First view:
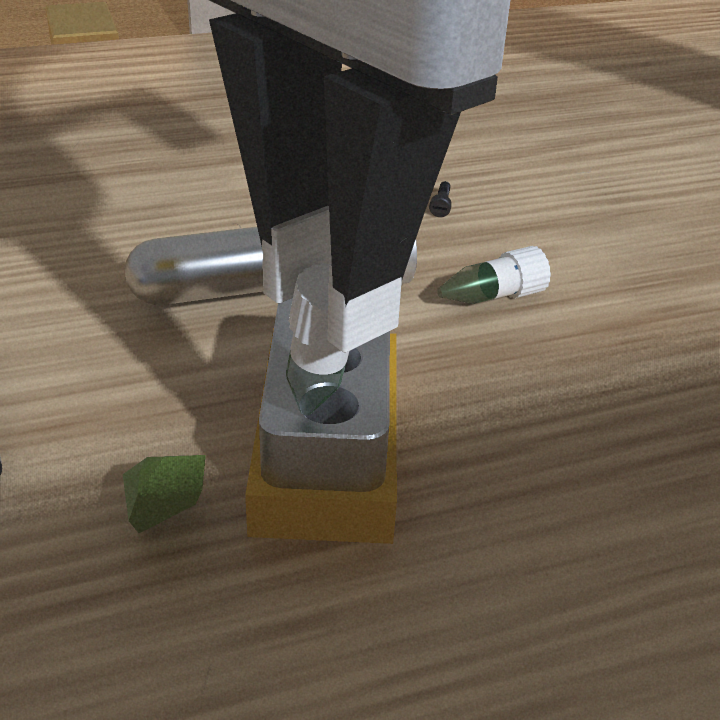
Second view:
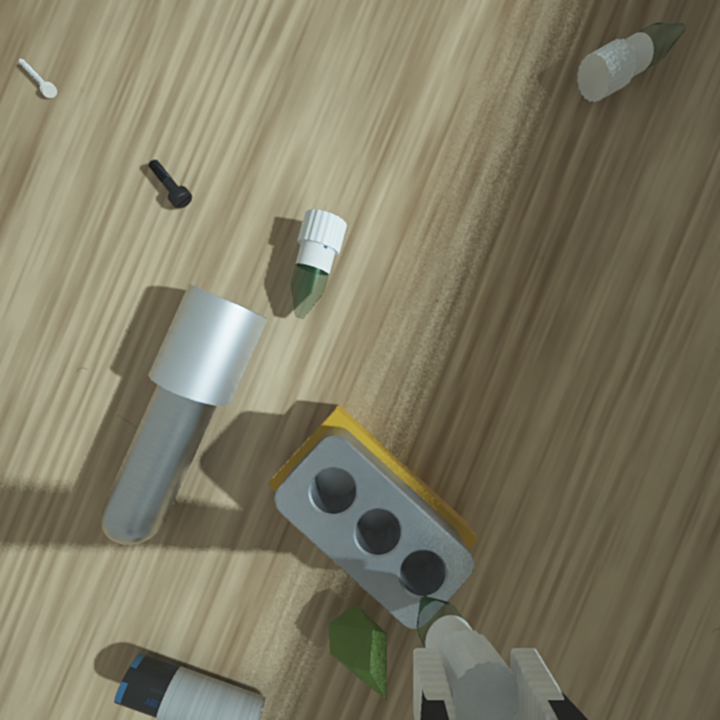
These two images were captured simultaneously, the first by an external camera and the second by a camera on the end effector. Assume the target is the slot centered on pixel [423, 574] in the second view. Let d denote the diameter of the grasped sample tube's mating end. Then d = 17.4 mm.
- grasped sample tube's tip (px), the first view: (305, 410)
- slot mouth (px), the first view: (329, 402)
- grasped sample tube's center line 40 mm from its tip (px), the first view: (326, 318)
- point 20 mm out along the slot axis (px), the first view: (330, 354)
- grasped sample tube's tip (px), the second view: (424, 601)
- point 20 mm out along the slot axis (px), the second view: (431, 603)
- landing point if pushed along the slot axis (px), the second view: (423, 597)
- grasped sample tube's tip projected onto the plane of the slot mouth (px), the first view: (305, 415)
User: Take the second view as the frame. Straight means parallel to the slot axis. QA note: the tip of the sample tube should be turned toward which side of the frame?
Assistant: Right
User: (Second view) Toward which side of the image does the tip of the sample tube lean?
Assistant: Left
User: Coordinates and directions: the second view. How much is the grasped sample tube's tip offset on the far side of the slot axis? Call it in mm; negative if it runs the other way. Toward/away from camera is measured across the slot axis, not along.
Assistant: 9.7
